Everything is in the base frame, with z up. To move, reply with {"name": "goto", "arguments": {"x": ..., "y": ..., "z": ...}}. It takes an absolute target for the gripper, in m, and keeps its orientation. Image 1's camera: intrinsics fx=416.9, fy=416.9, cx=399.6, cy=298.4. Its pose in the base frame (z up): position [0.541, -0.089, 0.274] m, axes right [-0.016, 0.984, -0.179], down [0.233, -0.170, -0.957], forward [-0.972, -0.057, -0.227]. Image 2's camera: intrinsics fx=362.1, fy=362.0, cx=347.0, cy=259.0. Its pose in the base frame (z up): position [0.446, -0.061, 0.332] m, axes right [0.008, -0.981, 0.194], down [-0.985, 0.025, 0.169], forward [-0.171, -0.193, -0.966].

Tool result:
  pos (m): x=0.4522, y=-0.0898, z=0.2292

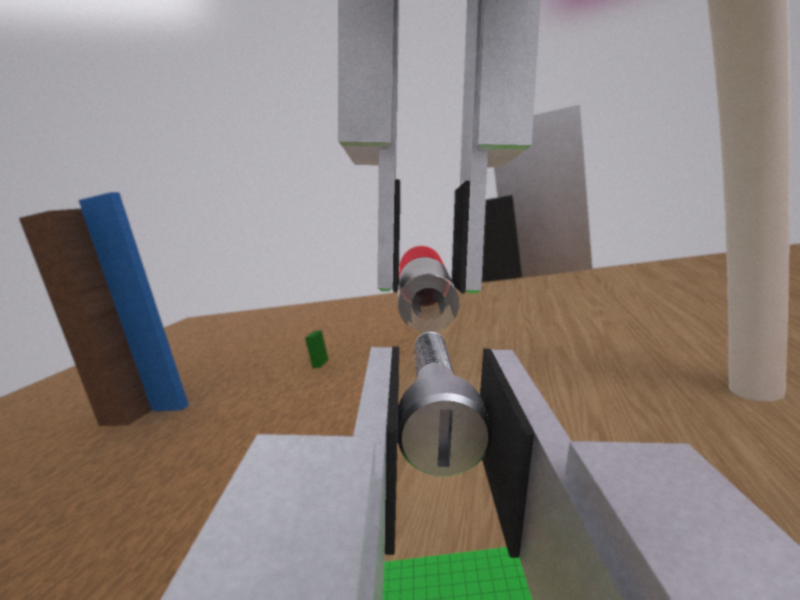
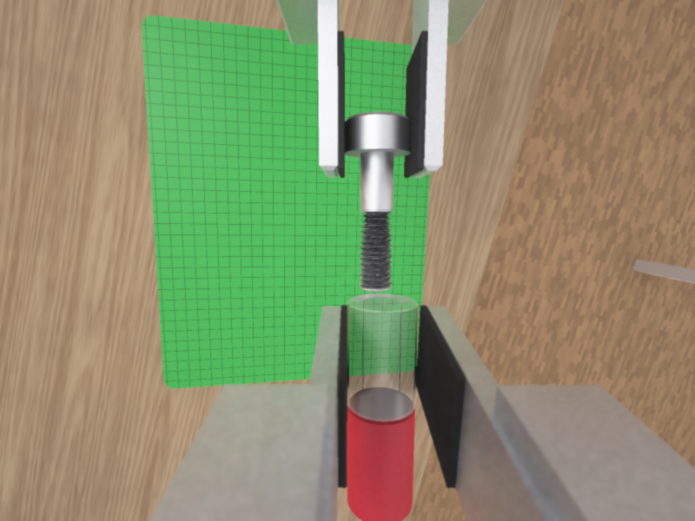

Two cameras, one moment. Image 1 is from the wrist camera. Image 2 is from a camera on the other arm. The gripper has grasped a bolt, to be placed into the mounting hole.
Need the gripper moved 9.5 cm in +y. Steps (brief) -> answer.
Now at x=0.4522, y=-0.0898, z=0.2292
Move by x=0.0000, y=0.0950, z=0.0000
x: 0.4522 + 0.0000 = 0.4522
y: -0.0898 + 0.0950 = 0.0052
z: 0.2292 + 0.0000 = 0.2292
So: {"name": "goto", "arguments": {"x": 0.4522, "y": 0.0052, "z": 0.2292}}

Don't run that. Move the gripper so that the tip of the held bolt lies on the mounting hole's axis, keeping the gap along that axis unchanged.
{"name": "goto", "arguments": {"x": 0.4527, "y": -0.0881, "z": 0.2423}}
